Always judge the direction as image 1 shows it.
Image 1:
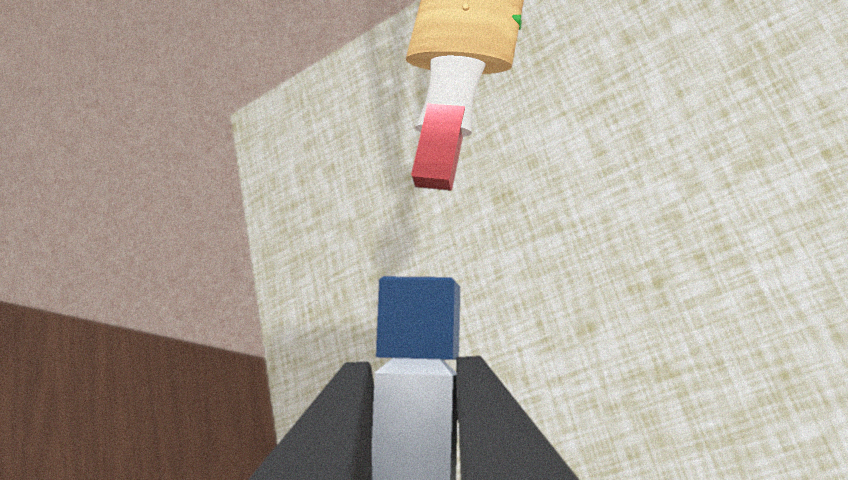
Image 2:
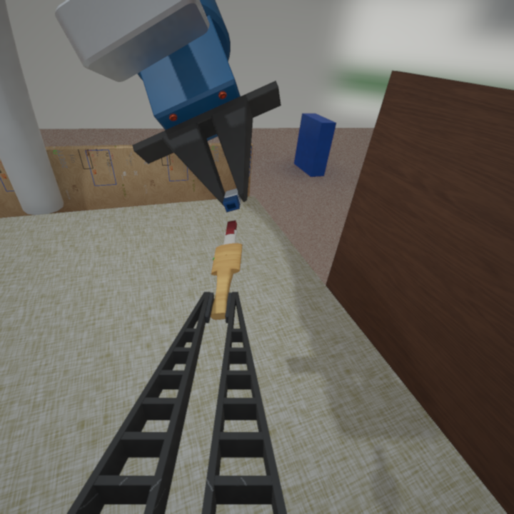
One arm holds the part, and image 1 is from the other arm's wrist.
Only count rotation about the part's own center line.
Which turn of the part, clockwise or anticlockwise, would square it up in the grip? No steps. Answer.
Anticlockwise

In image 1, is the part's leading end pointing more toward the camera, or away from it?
Toward
